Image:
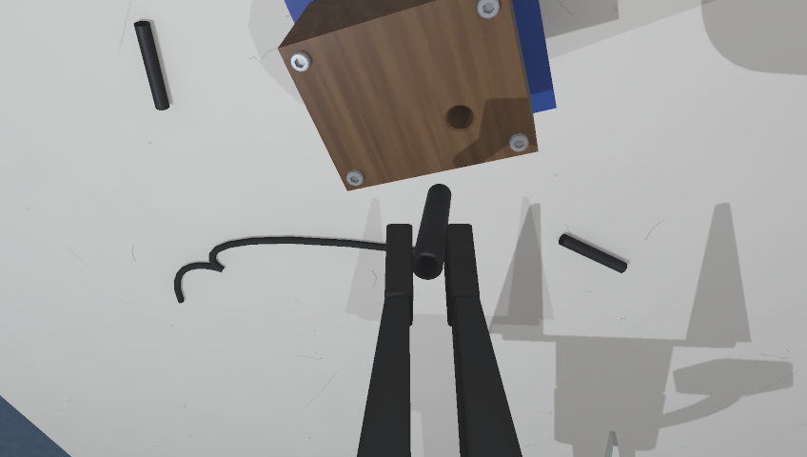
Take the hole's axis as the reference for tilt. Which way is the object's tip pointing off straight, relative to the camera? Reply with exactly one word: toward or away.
away
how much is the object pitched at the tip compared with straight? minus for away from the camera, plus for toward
-17°
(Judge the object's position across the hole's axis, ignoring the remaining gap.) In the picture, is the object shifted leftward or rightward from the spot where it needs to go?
It's shifted leftward.
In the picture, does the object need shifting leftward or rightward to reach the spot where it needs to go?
It needs shifting rightward.
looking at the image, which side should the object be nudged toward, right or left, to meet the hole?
right
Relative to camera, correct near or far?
Near
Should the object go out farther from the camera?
No
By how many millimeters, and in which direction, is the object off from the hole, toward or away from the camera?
19.1 mm away from the camera
